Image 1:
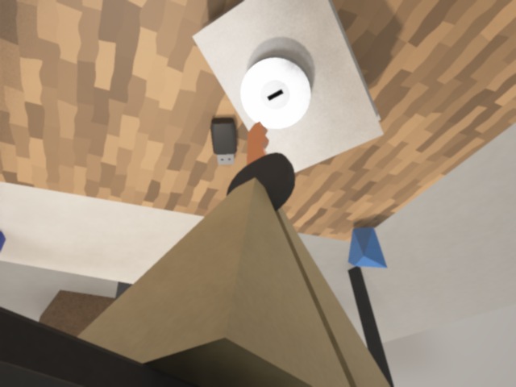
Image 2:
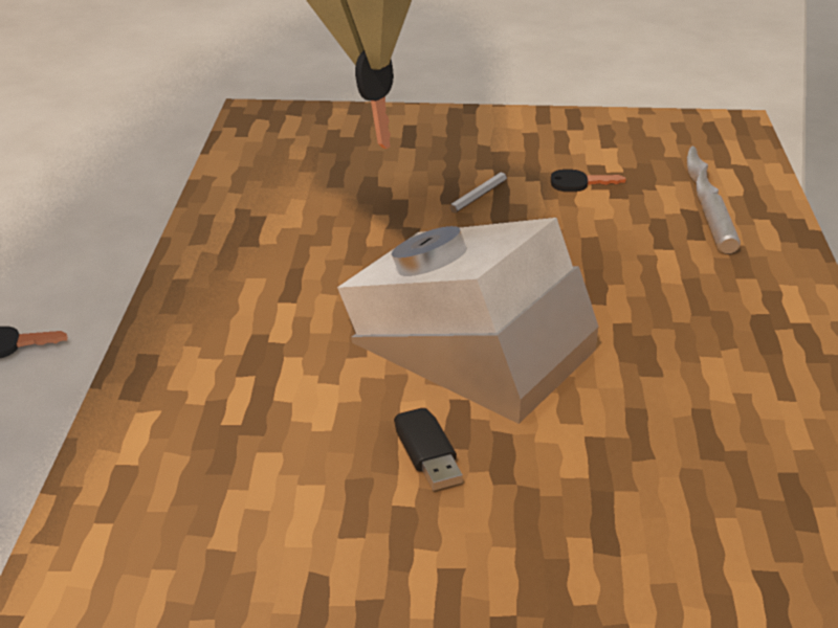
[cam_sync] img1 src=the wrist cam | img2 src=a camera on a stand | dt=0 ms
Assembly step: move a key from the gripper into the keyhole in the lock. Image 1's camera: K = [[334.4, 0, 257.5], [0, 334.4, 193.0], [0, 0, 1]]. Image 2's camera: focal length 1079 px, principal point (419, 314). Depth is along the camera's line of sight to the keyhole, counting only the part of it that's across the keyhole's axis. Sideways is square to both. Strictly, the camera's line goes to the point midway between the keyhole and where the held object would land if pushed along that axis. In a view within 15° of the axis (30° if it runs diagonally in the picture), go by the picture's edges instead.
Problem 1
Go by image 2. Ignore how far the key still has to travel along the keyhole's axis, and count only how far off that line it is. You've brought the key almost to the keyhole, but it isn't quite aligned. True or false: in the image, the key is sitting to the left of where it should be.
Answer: True
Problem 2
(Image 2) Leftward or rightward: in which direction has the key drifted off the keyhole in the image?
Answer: Leftward
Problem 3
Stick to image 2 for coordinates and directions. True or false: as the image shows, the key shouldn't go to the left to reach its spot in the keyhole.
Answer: True
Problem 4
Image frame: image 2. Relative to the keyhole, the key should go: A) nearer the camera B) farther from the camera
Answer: A
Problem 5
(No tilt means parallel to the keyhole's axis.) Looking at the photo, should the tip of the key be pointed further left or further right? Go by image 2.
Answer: It should be pointed further right.
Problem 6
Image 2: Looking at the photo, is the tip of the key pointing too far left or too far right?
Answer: It's pointing too far left.
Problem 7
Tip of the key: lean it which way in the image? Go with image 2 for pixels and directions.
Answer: Right
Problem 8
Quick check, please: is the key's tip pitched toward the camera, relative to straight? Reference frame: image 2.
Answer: No
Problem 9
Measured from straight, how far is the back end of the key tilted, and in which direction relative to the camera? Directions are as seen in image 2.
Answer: 10°, toward the camera
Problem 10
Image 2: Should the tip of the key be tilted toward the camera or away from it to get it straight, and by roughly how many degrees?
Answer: Toward the camera, 10°
